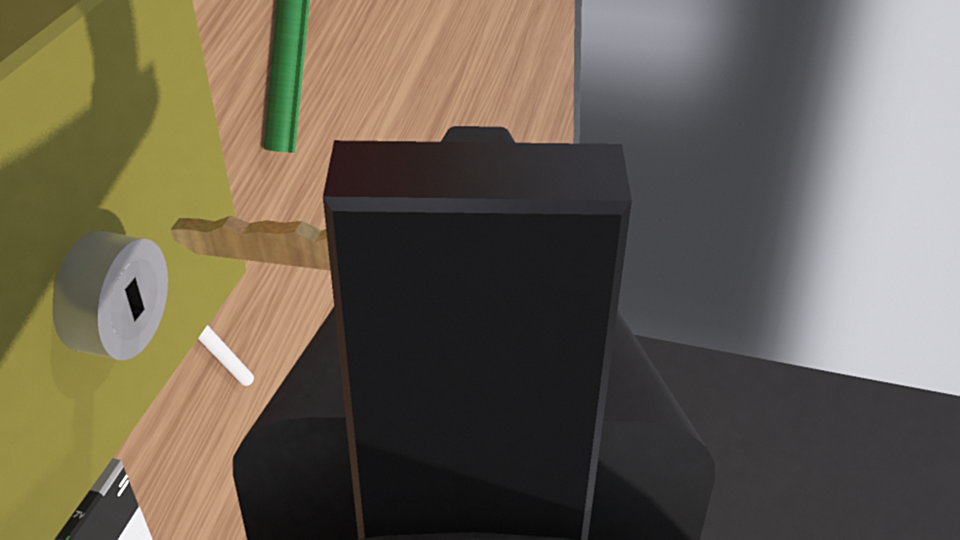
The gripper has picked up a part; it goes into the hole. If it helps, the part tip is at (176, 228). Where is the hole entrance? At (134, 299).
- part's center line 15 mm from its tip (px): (272, 240)
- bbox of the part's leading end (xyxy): [170, 218, 182, 239]
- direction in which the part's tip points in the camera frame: [-0.97, -0.12, 0.22]
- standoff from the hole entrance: 6.6 mm
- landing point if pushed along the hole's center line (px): (135, 221)
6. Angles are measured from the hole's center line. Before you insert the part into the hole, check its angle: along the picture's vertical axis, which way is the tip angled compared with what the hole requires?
Down
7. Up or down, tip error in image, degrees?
Down 3°
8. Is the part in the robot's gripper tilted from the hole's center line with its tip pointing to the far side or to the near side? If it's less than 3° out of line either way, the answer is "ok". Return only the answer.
ok
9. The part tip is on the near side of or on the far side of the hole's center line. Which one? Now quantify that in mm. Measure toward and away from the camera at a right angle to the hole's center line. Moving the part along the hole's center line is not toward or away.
near side, 4.2 mm
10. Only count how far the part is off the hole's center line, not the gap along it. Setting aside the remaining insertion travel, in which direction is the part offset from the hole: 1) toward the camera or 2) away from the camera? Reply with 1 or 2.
1
